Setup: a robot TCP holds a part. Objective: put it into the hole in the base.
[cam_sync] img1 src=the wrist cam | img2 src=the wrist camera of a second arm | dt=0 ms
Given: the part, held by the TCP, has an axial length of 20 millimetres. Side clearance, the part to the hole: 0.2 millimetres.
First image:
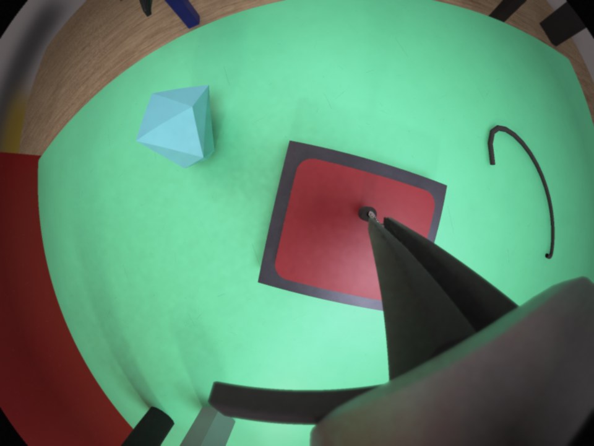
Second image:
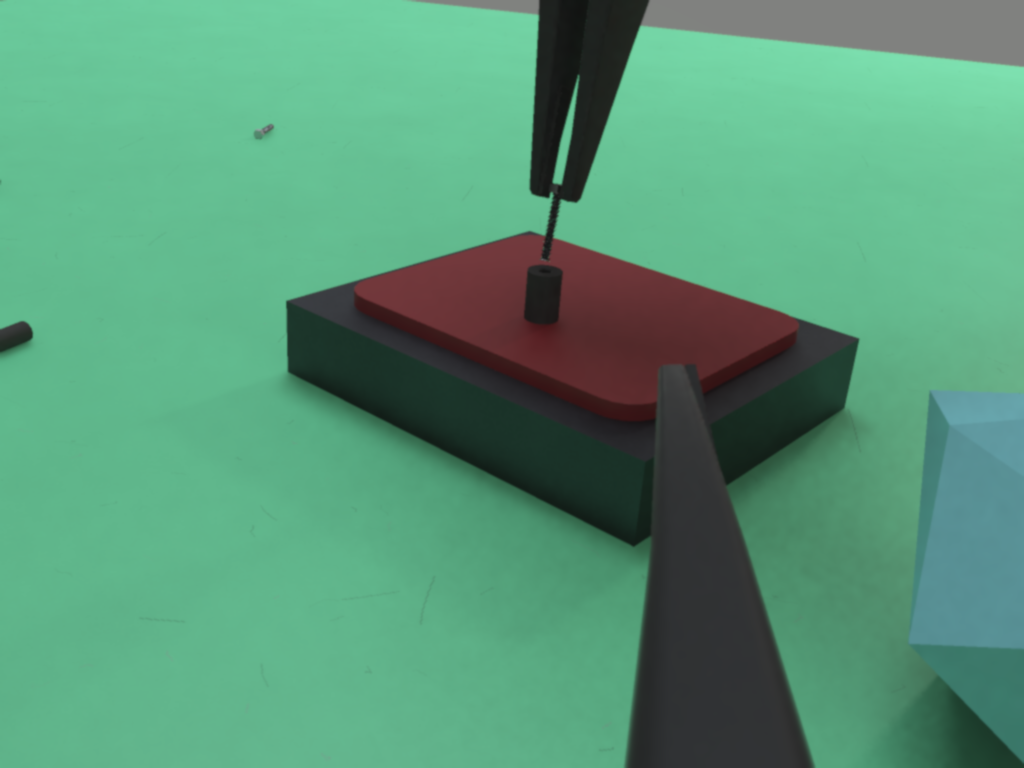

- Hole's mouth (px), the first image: [369, 214]
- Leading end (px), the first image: [370, 213]
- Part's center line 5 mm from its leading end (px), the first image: [372, 216]
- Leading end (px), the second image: [544, 260]
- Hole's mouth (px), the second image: [545, 270]
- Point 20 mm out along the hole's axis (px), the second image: [551, 197]
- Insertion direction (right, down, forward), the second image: [-0.07, 0.90, 0.43]
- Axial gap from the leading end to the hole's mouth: 0.0029 m
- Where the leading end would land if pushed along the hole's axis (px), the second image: [543, 271]
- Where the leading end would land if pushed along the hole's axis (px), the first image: [369, 213]

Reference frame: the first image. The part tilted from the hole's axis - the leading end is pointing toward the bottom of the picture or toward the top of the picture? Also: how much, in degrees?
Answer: 20.3° up

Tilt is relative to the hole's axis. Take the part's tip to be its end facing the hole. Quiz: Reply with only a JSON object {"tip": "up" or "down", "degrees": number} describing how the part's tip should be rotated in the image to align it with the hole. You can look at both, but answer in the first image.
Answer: {"tip": "down", "degrees": 20.3}

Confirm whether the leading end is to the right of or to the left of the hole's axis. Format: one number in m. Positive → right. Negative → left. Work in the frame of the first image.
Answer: 0.0001

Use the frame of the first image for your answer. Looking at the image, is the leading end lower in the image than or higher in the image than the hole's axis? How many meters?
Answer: 0.0007 m higher

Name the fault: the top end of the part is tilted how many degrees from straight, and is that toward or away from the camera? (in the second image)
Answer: 19.5 degrees away from the camera

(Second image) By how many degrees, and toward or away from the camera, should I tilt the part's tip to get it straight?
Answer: 19.5 degrees, away from the camera.
